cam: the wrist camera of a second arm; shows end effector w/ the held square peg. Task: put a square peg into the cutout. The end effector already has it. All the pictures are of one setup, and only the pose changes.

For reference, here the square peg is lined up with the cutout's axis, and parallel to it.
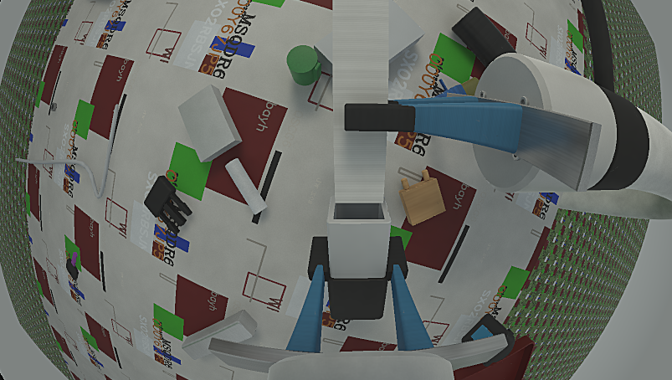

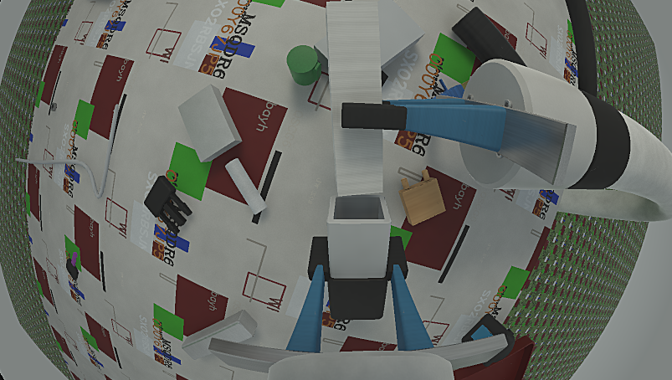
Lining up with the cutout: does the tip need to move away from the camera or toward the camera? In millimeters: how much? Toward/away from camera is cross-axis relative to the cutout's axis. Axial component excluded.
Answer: toward, 7.5 mm

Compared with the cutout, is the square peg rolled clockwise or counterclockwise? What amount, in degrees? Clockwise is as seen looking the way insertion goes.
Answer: counterclockwise, 6°

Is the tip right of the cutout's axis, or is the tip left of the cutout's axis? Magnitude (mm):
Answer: left, 0.5 mm
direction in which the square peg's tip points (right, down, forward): [0.05, 0.92, 0.39]
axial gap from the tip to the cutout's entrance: 7.3 mm

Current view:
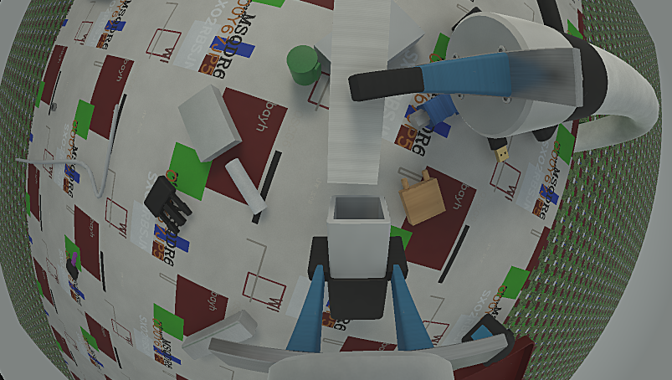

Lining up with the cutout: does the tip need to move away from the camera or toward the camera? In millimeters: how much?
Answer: toward, 0.1 mm

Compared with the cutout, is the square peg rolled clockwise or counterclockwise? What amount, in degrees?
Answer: counterclockwise, 1°

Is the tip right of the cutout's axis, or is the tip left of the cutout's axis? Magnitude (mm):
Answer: left, 2.9 mm
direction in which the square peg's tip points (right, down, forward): [-0.05, 0.91, 0.41]
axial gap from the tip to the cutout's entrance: 15.5 mm

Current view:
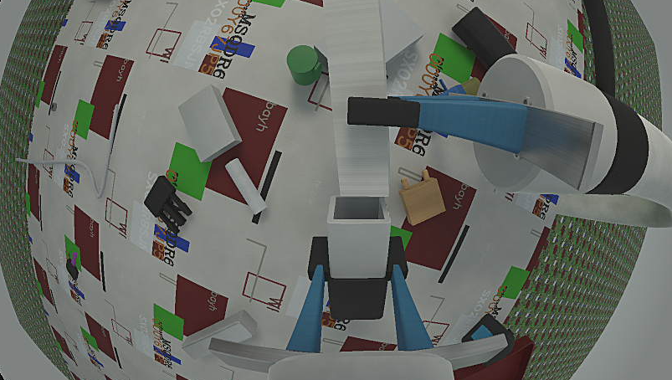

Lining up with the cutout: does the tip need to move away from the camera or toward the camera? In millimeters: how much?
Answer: toward, 0.4 mm

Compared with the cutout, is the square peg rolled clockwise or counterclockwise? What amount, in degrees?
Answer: clockwise, 10°

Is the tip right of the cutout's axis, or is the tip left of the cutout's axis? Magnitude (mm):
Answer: right, 3.6 mm
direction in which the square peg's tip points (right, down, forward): [0.08, 0.92, 0.40]
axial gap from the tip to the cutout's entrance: 10.0 mm

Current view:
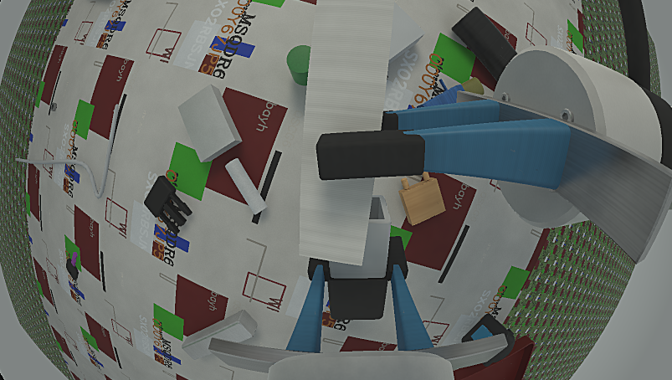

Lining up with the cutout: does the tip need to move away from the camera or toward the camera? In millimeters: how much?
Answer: away, 30.7 mm

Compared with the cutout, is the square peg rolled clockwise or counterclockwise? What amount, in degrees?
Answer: clockwise, 7°

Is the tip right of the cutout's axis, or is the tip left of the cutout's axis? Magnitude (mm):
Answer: left, 8.7 mm
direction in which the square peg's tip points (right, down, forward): [-0.10, 0.94, 0.32]
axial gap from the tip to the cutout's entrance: 2.1 mm

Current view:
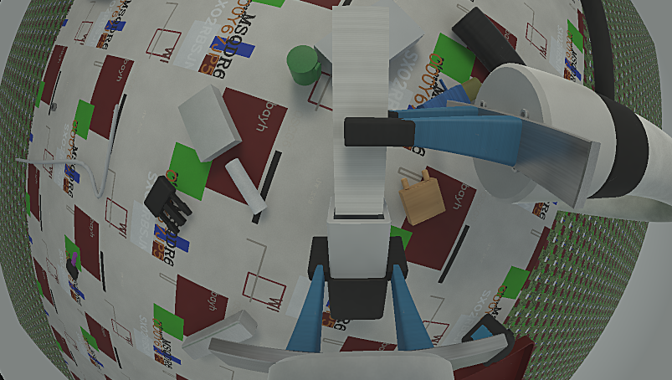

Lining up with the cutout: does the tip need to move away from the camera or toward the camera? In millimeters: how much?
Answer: away, 0.9 mm

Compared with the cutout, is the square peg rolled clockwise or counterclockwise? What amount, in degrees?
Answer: 0°

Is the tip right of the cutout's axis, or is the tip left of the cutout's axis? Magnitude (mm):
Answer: 0.0 mm
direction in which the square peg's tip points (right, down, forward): [0.00, 0.92, 0.40]
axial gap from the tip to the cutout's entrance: 2.3 mm

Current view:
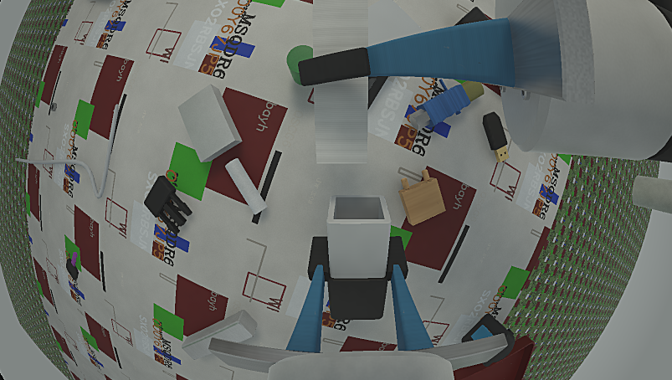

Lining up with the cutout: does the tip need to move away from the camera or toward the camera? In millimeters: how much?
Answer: toward, 1.8 mm

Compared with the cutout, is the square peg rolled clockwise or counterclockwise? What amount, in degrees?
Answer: clockwise, 1°

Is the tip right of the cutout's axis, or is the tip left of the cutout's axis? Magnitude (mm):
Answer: left, 6.7 mm
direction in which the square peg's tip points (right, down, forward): [0.00, 0.92, 0.40]
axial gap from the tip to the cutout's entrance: 23.1 mm

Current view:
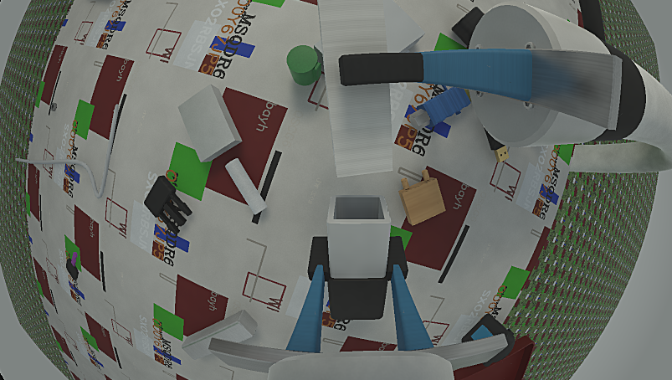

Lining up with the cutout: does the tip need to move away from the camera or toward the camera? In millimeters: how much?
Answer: away, 8.9 mm

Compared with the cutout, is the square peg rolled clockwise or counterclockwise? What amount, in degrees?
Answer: counterclockwise, 7°

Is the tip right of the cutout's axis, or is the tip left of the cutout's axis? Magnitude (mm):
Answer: right, 0.8 mm
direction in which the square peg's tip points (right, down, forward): [0.09, 0.89, 0.44]
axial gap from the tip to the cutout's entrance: 23.1 mm
